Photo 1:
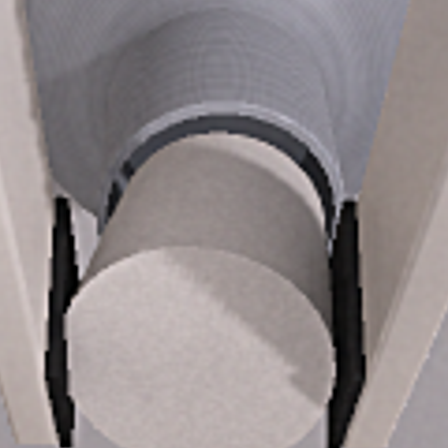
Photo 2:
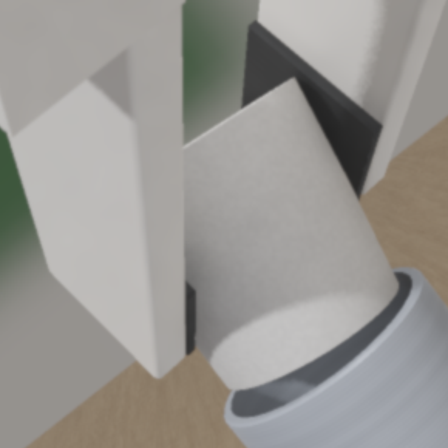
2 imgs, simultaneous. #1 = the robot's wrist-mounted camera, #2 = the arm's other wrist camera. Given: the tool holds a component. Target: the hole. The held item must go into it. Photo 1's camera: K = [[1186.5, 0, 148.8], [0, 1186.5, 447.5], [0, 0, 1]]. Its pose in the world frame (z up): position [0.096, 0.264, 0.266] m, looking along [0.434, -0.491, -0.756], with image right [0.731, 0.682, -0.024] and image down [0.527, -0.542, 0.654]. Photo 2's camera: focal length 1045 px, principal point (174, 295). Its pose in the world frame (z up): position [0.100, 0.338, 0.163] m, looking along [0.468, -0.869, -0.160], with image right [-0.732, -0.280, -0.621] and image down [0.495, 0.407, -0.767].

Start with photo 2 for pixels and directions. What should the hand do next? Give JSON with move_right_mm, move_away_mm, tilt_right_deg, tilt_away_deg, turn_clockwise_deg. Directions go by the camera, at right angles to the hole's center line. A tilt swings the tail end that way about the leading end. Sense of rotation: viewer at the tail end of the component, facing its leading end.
{"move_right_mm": 0.1, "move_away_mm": 0.0, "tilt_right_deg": -6, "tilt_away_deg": -3, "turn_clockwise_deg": 0}
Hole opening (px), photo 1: (220, 221)
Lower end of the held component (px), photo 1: (221, 227)
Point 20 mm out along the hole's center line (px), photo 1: (223, 302)
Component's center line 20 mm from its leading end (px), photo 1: (205, 311)
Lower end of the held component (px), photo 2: (310, 333)
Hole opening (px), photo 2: (318, 342)
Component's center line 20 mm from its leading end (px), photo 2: (235, 212)
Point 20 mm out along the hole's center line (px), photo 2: (231, 232)
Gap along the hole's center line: 1.8 mm
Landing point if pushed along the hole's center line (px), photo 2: (318, 343)
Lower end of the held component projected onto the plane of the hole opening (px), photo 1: (220, 221)
